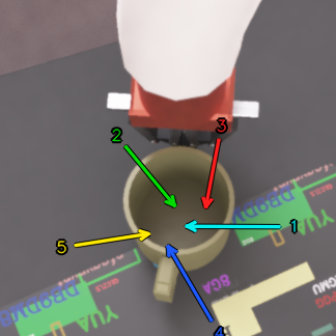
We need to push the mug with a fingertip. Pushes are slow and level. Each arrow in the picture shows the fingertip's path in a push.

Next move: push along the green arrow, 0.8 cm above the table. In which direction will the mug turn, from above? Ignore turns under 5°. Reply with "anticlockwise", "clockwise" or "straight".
clockwise
